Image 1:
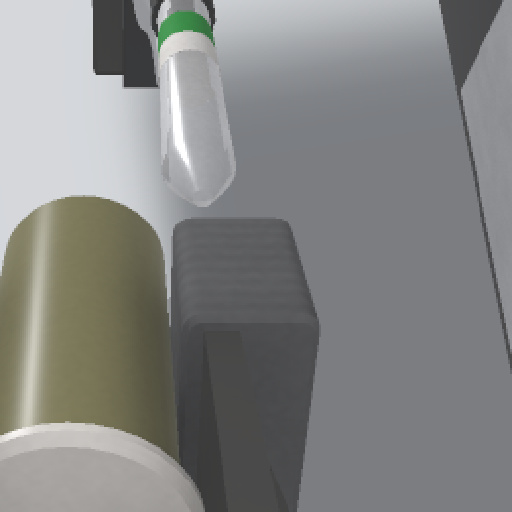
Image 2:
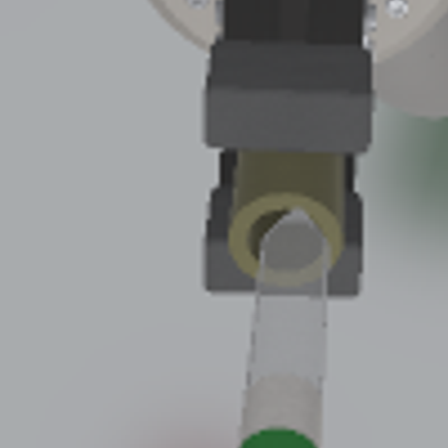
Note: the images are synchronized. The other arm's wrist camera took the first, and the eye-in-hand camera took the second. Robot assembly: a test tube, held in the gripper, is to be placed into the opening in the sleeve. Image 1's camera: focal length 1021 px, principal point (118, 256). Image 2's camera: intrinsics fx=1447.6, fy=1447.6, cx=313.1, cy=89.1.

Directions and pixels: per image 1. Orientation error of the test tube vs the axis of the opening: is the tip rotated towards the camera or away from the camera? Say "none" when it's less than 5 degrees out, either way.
none
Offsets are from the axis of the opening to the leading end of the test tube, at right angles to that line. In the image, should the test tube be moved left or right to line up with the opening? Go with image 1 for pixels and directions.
Left
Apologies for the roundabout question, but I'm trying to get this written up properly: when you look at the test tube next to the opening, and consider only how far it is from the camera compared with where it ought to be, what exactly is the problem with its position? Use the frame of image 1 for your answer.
It's too close to the camera
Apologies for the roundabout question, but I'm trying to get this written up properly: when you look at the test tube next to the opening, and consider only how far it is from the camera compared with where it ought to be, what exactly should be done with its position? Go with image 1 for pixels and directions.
Move it farther from the camera
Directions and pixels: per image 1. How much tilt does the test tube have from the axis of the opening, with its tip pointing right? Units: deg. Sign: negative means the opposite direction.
-1
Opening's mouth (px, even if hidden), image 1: (84, 266)
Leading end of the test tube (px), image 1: (202, 198)
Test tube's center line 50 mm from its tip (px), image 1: (186, 49)
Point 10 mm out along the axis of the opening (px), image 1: (87, 218)
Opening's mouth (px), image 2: (285, 241)
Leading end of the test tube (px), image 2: (297, 215)
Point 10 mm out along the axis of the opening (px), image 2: (283, 284)
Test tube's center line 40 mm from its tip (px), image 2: (281, 422)
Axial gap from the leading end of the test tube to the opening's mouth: 11.6 mm
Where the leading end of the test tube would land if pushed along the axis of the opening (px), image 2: (299, 167)
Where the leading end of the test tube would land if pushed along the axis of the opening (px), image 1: (210, 253)
